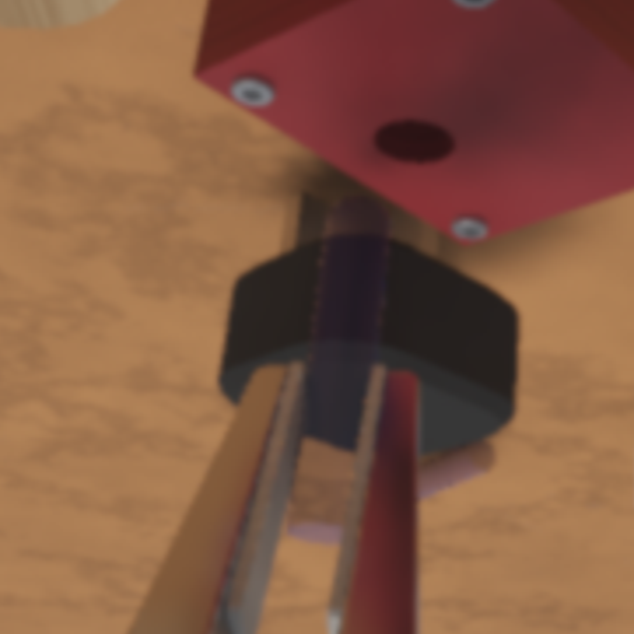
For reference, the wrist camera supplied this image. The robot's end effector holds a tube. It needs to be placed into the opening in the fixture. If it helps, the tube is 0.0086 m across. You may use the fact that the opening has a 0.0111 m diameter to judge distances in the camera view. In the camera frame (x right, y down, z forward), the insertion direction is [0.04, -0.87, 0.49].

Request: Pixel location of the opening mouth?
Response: x=414, y=142
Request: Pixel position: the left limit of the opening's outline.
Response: x=373, y=137
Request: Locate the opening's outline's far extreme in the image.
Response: x=411, y=163
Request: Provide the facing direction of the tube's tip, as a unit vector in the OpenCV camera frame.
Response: [0.04, -0.87, 0.49]
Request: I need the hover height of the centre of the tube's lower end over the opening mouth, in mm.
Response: 7 mm
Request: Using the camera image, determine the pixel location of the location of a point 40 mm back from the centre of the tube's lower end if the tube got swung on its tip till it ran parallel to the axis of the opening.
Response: x=328, y=489
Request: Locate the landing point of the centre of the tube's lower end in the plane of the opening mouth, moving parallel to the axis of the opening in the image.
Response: x=366, y=156
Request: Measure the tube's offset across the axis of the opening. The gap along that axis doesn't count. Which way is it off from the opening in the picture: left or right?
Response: Left
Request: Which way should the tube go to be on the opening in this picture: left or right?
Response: right
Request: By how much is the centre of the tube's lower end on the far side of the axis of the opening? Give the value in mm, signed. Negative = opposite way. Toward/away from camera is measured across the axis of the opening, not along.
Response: 5
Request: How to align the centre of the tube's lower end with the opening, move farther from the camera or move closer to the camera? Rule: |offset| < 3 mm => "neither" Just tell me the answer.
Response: Closer
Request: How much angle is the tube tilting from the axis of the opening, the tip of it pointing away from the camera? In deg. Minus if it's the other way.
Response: 0
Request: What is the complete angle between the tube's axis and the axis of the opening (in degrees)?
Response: 0 deg
